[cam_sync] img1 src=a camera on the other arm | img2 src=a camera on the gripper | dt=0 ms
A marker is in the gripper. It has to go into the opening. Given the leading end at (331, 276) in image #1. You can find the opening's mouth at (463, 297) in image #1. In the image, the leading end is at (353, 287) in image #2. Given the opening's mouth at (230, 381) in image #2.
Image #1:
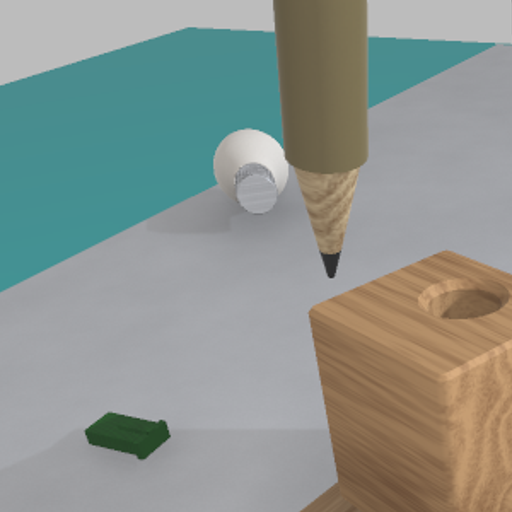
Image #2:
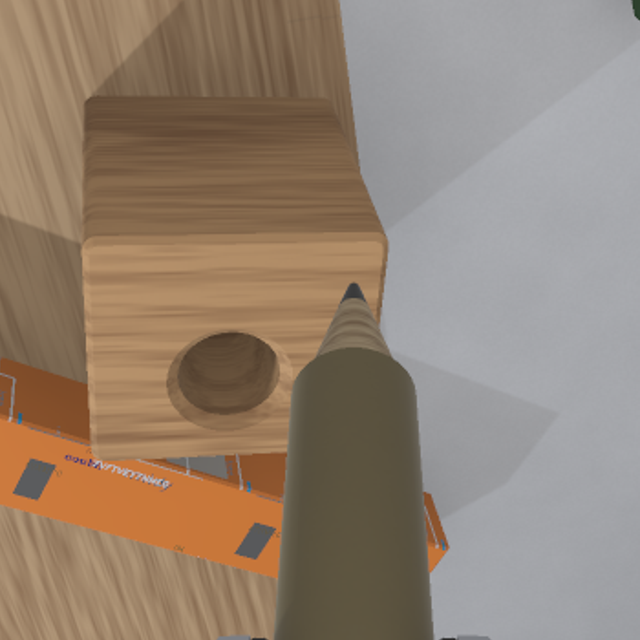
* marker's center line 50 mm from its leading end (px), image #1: (321, 32)
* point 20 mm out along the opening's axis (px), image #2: (243, 461)
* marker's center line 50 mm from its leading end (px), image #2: (353, 519)
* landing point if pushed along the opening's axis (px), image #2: (344, 259)
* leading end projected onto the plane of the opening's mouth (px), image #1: (336, 310)

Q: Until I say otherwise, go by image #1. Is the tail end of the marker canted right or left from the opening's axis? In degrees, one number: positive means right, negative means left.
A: 6.3

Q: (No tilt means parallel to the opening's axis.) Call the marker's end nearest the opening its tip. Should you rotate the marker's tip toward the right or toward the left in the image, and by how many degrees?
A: Toward the right, 6.3°

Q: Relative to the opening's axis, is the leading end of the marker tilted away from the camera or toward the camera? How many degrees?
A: away, 8.3°

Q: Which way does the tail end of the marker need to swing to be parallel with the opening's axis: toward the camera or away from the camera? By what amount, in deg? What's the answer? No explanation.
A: away, 8.3°

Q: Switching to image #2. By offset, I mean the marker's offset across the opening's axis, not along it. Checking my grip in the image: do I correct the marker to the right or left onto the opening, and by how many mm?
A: Left, 22.0 mm

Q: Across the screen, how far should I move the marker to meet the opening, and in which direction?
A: 22.0 mm to the left

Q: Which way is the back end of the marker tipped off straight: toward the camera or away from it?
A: The back end is tipped toward the camera.

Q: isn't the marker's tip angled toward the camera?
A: no
